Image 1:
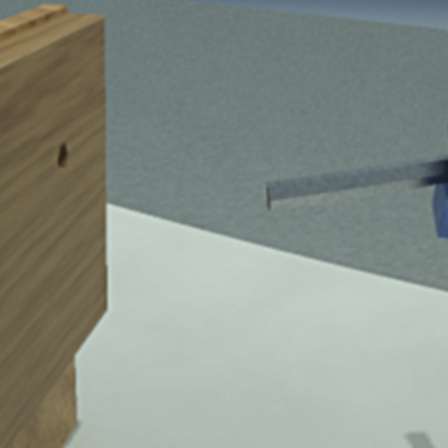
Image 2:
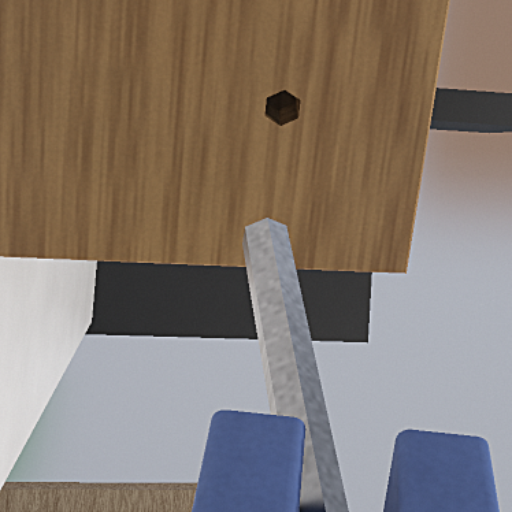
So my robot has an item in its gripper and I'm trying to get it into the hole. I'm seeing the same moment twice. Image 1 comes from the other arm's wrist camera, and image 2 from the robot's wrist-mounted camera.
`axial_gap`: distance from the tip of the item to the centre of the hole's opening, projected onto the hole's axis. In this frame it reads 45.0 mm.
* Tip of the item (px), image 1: [266, 196]
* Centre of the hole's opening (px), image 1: [62, 157]
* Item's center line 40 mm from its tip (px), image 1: [447, 168]
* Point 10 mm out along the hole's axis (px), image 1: [106, 160]
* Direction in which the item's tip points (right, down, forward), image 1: [-0.99, 0.13, -0.03]
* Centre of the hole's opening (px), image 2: [282, 108]
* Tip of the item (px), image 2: [263, 232]
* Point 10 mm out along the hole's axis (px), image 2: [286, 130]
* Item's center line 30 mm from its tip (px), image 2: [303, 436]
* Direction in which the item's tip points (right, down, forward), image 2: [-0.21, -0.58, 0.78]
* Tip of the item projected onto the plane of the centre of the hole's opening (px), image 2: [252, 106]
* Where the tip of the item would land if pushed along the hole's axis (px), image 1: [63, 179]
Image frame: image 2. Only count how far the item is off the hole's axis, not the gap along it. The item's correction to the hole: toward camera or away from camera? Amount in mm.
Away from camera, 1.1 mm.
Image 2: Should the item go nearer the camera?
No
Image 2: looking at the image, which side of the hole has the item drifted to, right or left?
left
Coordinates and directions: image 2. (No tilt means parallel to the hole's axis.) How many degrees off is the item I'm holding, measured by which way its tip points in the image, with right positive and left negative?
-4°
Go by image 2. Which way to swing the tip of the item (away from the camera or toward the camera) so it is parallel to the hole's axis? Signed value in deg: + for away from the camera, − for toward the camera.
18
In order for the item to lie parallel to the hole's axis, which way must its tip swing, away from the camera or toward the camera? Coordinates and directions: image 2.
Away
